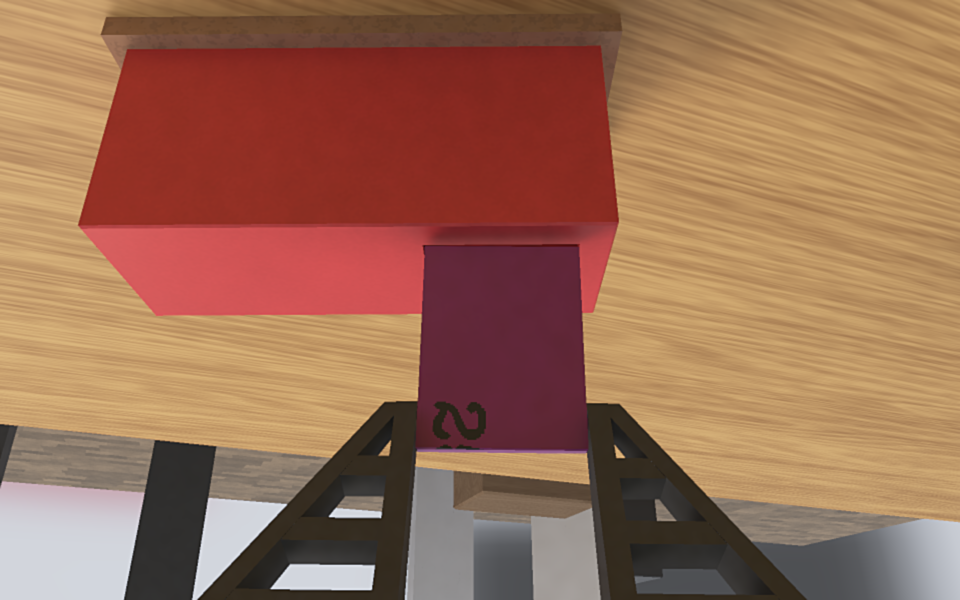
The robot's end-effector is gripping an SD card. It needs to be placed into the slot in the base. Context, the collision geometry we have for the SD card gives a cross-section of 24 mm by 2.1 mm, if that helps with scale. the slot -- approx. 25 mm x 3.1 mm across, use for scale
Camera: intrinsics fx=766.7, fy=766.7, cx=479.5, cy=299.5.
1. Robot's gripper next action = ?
Swing the SD card's rear end 3° toward the camera, pivoting on its leading end. Move the SD card 2.4 mm away from the camera. Then guide it straight in.
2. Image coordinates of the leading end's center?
(501, 248)
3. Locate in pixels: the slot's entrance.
(501, 249)
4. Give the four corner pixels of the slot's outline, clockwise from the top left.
(422, 245), (580, 244), (577, 253), (423, 254)
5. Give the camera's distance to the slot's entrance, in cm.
12.3 cm
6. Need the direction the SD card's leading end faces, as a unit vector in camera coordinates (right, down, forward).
[0.01, -0.91, 0.41]
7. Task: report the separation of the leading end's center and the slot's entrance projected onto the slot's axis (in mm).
1.3 mm
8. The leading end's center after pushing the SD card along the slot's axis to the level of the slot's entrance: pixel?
(501, 241)
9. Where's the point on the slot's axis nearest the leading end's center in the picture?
(501, 256)
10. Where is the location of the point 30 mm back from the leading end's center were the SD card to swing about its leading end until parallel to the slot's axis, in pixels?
(505, 434)
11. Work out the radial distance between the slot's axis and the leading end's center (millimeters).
2.4 mm
